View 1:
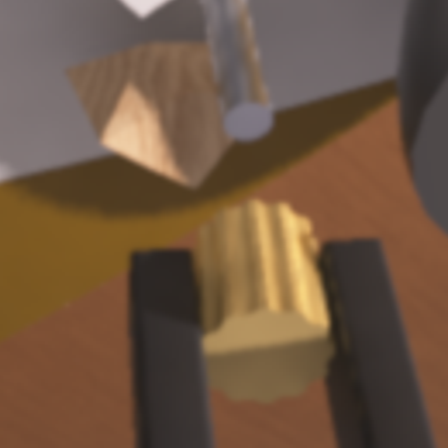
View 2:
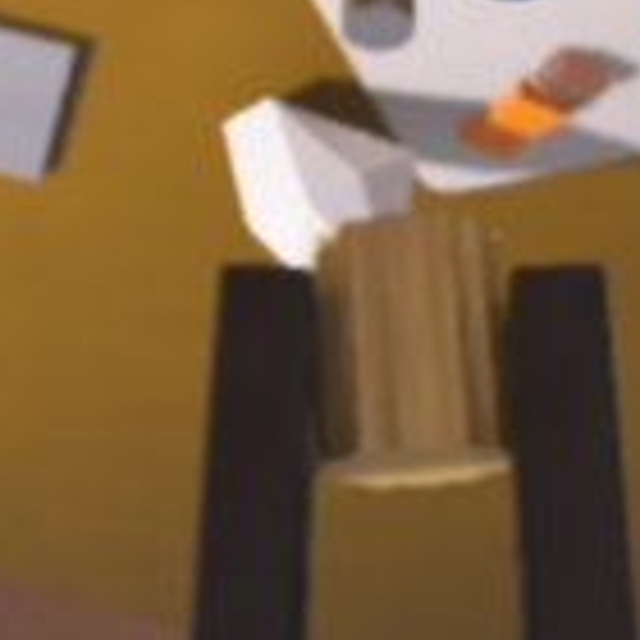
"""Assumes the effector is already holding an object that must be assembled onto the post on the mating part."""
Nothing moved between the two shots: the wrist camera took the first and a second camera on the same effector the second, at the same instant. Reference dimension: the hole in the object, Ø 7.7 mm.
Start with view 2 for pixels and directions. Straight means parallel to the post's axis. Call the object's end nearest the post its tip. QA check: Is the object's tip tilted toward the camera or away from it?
The tip is tilted 9° toward the camera.

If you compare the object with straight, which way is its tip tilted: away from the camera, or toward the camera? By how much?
Toward the camera, 9 degrees

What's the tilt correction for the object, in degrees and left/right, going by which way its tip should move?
4° right

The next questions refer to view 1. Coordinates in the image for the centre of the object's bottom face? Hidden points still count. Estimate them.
(253,248)

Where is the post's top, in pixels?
(248,121)

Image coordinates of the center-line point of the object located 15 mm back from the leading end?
(262,326)

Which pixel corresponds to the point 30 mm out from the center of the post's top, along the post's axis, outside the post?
(277,278)

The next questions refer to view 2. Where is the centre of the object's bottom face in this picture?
(401,244)

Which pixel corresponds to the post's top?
(377,29)

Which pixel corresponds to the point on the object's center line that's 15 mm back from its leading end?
(413,406)

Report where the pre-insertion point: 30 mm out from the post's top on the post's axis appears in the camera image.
(372,298)

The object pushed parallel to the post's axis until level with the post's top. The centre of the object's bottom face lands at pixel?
(402,28)

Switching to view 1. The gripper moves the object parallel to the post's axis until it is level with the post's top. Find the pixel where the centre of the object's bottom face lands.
(231,123)
